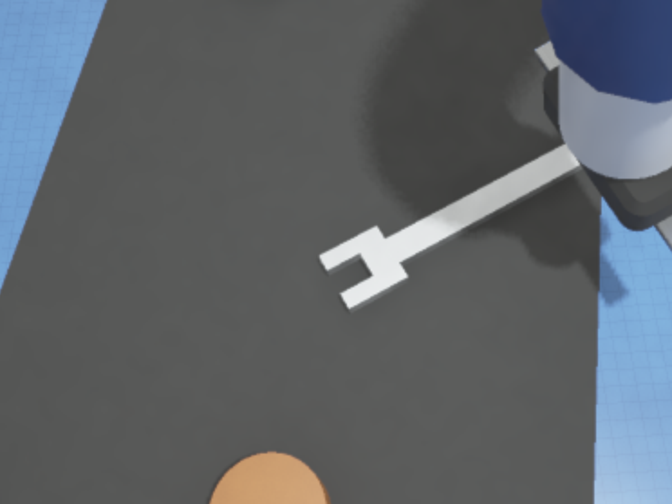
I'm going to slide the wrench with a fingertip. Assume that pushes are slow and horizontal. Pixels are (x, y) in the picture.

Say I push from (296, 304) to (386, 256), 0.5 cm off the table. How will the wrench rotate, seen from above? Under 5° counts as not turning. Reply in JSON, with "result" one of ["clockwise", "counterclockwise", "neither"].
{"result": "neither"}

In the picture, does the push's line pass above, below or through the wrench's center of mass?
Through it

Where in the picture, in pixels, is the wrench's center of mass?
(466, 213)
